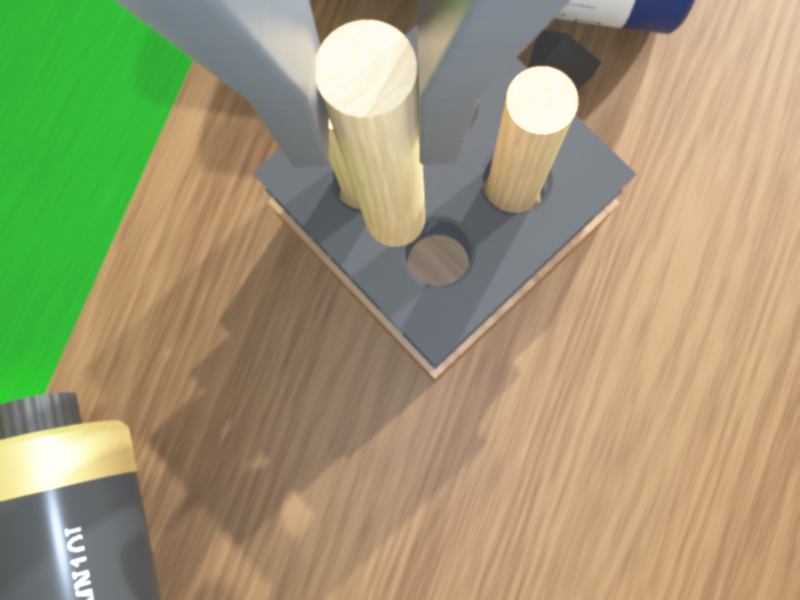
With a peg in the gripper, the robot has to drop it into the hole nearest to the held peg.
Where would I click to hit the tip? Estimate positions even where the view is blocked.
(395, 217)
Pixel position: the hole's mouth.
(438, 252)
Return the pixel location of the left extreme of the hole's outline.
(405, 252)
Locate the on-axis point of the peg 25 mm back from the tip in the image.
(389, 189)
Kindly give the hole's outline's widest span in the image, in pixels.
66
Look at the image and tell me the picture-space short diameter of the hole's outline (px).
65
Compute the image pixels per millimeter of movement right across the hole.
3.6
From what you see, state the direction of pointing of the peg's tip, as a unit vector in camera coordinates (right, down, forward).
[0.03, 0.15, 0.99]
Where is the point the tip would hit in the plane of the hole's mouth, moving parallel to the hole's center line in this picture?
(399, 237)
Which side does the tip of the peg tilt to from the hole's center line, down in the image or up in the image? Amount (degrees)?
0 degrees
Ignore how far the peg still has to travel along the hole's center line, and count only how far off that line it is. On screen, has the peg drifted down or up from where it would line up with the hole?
Up
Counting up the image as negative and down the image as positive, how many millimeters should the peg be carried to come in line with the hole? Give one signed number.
+4.3 mm
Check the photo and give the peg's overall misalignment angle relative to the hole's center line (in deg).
0
